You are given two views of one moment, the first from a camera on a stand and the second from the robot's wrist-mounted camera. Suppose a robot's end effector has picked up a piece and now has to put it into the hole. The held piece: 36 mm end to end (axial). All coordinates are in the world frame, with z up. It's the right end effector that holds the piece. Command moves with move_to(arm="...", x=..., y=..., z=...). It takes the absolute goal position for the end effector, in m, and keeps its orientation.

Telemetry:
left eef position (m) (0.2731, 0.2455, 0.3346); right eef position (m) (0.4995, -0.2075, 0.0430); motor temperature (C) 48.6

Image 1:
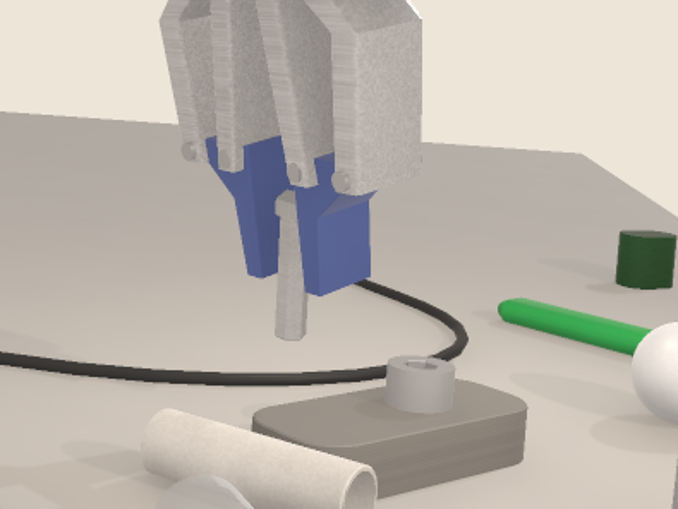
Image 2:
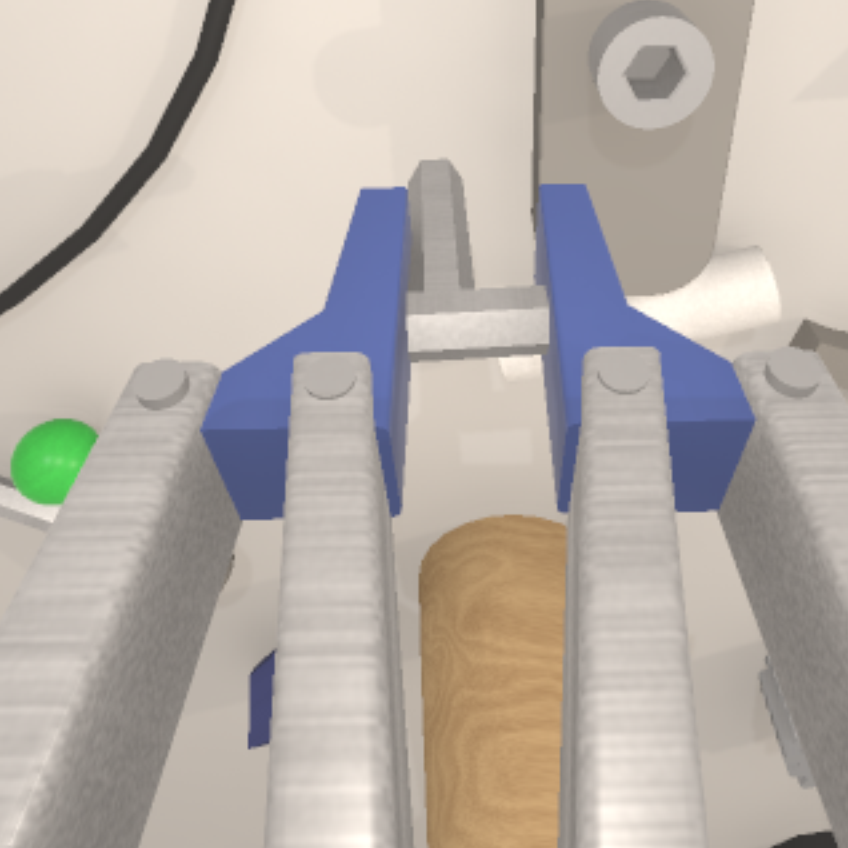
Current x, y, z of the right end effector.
(0.4995, -0.2075, 0.0430)
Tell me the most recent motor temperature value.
48.6 C
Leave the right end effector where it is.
move_to(arm="right", x=0.4995, y=-0.2075, z=0.0430)
